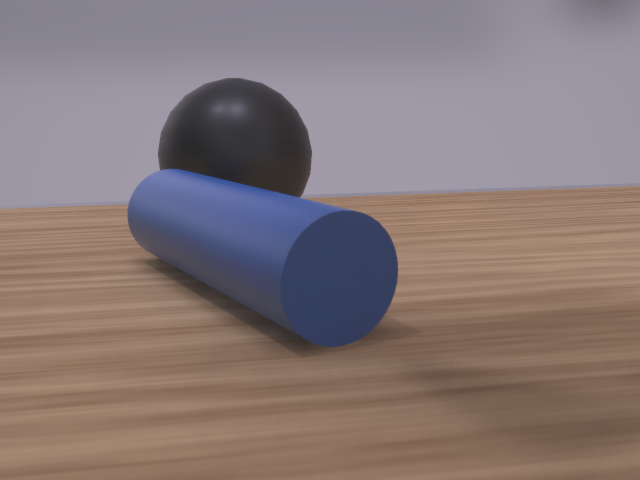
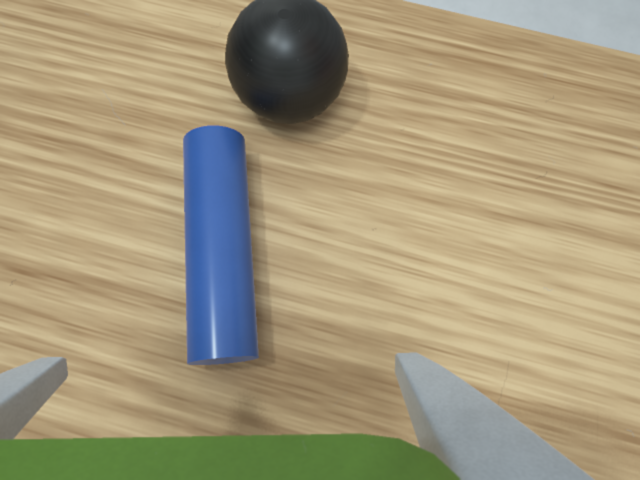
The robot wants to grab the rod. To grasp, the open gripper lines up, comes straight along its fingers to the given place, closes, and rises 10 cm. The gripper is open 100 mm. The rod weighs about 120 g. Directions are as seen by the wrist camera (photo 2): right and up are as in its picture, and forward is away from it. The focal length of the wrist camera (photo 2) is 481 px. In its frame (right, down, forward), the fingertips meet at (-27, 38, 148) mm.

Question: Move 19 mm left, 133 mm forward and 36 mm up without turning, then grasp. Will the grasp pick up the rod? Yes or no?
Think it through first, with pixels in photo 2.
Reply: Open fingertips: (155, 244) and (327, 243)
Their height above the table: 9 mm
Way in: clear.
The fingers overlap it by 34 mm from their tips.
Width at the pads: 36 mm
Once gripped, the pads press on it about 5° from head-on.
Weight: about 120 g
Center of mass: (218, 243)
The pads can hold that.
Answer: Yes

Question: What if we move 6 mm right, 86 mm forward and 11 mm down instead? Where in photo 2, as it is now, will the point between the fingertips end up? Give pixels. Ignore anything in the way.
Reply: (276, 342)

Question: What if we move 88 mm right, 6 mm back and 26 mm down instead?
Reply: (528, 459)

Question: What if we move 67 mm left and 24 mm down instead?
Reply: (14, 443)
